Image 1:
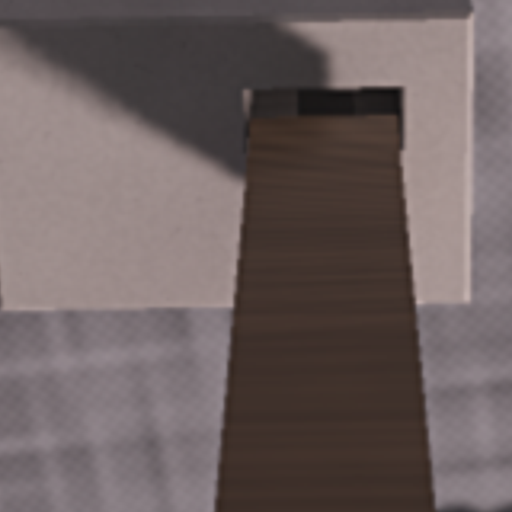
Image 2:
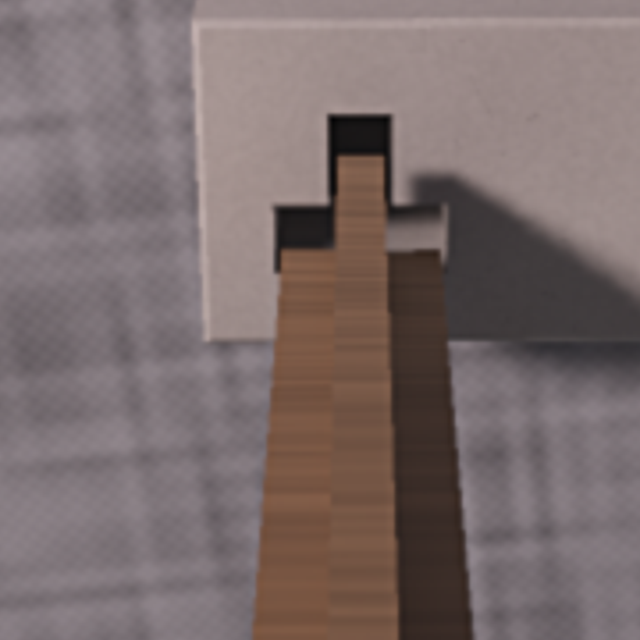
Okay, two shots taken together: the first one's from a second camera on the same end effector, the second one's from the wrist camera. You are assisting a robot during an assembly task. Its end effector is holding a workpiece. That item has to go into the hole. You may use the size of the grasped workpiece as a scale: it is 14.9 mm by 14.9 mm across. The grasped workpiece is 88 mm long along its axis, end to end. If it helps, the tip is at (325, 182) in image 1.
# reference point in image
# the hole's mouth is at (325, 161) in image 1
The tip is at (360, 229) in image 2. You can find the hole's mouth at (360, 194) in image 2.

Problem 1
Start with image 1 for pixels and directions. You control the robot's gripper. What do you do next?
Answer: It's lined up and straight, so push it straight in.
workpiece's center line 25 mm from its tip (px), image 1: (325, 303)
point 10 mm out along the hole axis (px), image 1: (325, 203)
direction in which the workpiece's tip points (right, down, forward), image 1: [0.00, -0.37, 0.93]
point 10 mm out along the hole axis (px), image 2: (360, 241)
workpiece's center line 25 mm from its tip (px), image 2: (361, 367)
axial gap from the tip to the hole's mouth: 6.4 mm
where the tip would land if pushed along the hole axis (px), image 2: (360, 199)
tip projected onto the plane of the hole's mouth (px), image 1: (325, 156)
